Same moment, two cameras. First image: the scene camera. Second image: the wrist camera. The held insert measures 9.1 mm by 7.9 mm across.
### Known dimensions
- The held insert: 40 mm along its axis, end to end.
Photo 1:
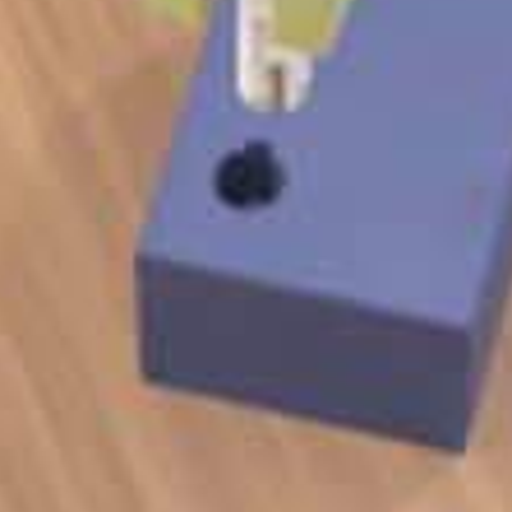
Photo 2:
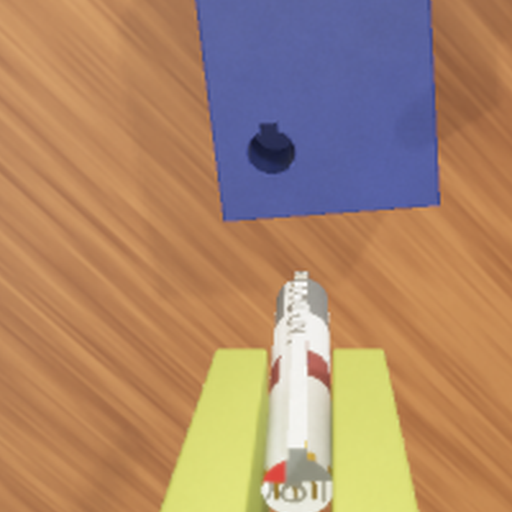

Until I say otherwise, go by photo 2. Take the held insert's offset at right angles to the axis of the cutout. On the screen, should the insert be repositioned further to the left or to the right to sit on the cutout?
It should be repositioned further to the left.
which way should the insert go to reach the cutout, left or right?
left
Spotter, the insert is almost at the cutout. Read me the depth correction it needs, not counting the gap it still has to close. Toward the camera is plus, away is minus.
+9.2 mm
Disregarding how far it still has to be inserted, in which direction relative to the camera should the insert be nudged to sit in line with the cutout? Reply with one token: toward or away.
toward
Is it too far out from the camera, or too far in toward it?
Too far out from the camera, 9.2 mm.
